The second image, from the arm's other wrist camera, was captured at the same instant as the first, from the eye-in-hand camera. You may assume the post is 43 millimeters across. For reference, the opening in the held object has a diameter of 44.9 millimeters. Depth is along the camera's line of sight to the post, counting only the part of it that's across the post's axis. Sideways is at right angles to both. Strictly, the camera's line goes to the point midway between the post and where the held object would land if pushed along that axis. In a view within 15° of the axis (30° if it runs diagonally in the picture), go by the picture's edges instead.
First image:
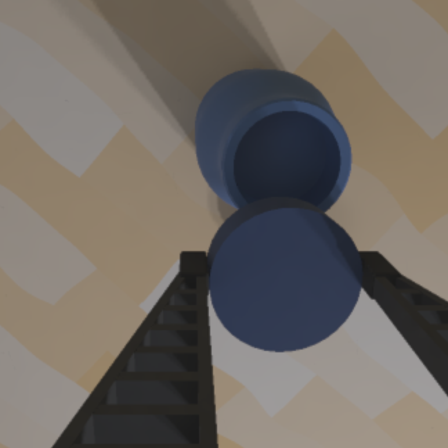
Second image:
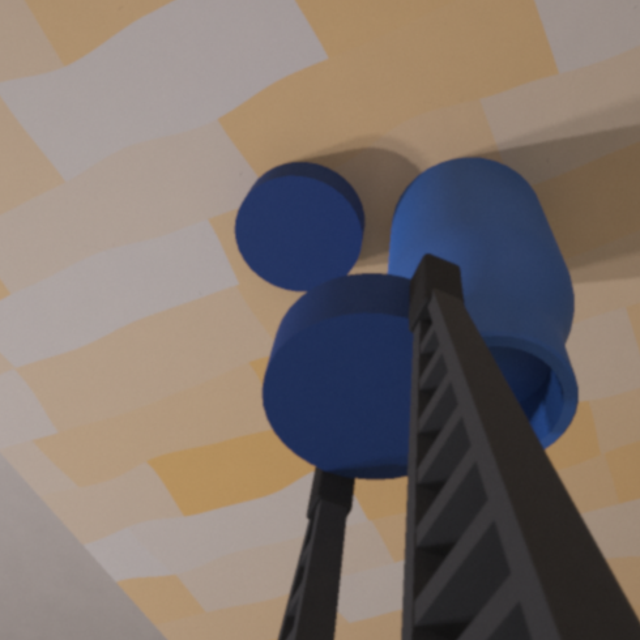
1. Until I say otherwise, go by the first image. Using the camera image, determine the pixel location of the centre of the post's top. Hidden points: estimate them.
(286, 166)

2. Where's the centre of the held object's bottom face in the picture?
(276, 265)

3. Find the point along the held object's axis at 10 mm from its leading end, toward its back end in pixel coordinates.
(282, 276)

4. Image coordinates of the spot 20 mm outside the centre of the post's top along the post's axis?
(299, 179)

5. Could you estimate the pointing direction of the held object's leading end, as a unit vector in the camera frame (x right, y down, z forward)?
[-0.04, -0.29, 0.96]

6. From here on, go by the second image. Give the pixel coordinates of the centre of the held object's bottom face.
(374, 357)

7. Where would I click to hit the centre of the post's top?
(493, 403)

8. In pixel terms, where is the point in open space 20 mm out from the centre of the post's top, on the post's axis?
(502, 460)

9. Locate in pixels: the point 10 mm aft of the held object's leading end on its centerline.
(372, 385)

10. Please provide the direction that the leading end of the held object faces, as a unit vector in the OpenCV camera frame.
[0.04, -0.50, 0.86]

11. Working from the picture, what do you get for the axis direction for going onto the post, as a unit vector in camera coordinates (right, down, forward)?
[0.05, -0.46, 0.89]

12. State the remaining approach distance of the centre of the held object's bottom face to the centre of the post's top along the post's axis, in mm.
3.4 mm

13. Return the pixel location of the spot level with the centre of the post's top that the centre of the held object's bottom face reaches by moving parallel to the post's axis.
(374, 349)

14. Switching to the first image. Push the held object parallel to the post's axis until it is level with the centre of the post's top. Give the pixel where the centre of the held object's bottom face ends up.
(274, 262)

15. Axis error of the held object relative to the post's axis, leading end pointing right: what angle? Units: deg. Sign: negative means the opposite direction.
-3

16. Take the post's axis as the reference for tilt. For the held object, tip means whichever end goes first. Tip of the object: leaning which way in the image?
Left

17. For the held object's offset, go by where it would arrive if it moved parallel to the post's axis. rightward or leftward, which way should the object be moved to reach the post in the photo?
rightward

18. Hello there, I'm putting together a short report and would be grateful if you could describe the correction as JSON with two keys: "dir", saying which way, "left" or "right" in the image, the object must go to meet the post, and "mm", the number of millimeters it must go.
{"dir": "right", "mm": 20.0}

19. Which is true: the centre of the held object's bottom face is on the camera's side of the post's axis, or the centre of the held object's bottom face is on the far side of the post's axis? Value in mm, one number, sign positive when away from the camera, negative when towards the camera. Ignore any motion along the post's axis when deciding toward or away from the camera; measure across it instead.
27.4

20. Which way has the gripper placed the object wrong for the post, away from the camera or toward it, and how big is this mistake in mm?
Away from the camera, 27.4 mm.
